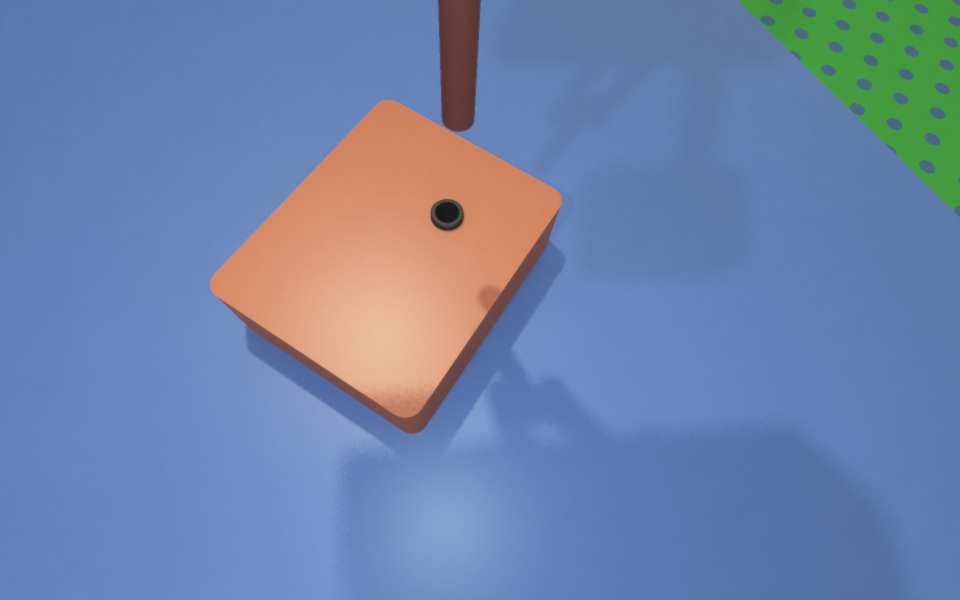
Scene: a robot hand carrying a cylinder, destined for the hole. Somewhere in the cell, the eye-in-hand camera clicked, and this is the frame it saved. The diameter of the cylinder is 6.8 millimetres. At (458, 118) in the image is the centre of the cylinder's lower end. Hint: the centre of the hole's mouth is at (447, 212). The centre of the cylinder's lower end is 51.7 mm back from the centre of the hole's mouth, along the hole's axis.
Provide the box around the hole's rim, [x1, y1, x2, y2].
[434, 201, 459, 222]

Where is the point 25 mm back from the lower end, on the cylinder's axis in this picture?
(459, 11)

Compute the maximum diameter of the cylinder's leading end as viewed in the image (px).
33 px

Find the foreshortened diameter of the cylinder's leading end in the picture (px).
26 px

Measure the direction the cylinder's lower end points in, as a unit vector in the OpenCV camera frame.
[-0.06, 0.36, 0.93]

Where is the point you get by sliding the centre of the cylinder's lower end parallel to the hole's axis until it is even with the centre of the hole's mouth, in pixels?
(455, 241)

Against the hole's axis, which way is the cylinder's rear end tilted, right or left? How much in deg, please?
0 degrees

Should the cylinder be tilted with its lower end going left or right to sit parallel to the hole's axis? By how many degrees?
0 degrees

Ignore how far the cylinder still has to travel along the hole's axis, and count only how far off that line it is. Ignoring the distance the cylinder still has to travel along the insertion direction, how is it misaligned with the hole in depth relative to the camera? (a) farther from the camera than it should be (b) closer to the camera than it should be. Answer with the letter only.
b

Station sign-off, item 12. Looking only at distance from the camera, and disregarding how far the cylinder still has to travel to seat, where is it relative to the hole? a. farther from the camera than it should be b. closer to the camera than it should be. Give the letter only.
b
